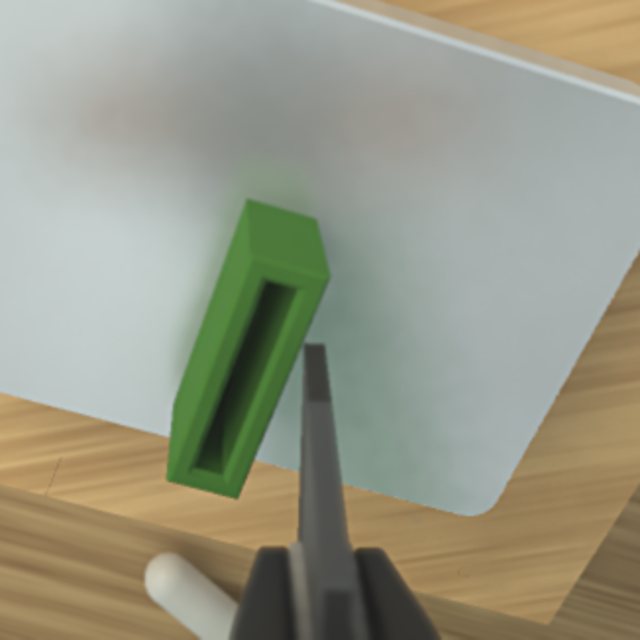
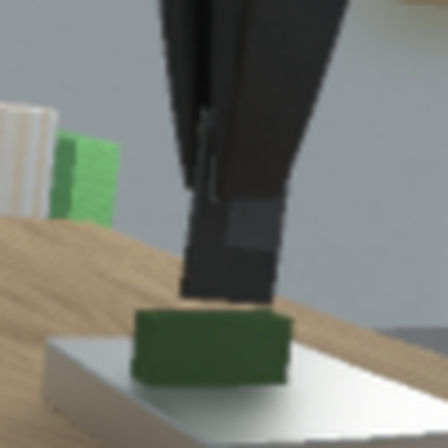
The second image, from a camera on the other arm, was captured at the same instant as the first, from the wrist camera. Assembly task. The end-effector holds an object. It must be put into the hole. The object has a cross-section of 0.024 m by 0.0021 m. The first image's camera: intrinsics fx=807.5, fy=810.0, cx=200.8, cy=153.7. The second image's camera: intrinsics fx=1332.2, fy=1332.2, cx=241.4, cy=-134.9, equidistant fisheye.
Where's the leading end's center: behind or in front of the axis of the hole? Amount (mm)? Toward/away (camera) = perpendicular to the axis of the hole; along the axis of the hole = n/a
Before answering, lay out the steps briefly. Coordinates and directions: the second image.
The second image: leading end at (226, 303), hole at (216, 313)
The first image: leading end at (310, 447), hole at (243, 386)
Let g be the gap along the axis, d the offset away from the second image's camera, and s the offset to the right in the second image
s ≈ 1.8 mm
In the second image it looks 2.2 mm out along the axis: 0.98 g + 0.18 d = 2.2
In the first image it looks 6.2 mm out along the axis: 0.6 g - 0.6 d - 0.53 s = 6.2
Solving: g = 3.7 mm, d = -8.2 mm
Answer: In front, 8.2 mm

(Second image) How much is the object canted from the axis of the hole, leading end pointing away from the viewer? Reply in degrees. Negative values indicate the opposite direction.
-7

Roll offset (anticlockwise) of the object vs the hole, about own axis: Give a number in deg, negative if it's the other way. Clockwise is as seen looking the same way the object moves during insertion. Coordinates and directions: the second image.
18

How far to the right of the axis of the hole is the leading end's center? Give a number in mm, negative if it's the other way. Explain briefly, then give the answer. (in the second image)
Leading end at (226, 303), hole at (216, 313)
Gap along the axis ≈ 3.7 mm
Pushed straight in, it lands at (224, 322)
Its miss has a component of 9.3 px to the right
Scale that way ≈ 5.23 px/mm
Offset = 9.3 / 5.23 = 1.8 mm
Answer: 1.8
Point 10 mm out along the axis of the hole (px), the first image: (245, 452)
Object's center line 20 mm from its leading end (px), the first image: (320, 596)
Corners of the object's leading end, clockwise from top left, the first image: (303, 342), (324, 342), (316, 545), (297, 543)
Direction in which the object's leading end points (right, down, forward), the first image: [0.09, -0.25, 0.96]
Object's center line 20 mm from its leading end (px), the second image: (240, 199)
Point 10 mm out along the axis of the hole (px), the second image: (221, 263)
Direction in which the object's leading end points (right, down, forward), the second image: [-0.13, 0.95, -0.28]
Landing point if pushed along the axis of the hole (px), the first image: (307, 423)
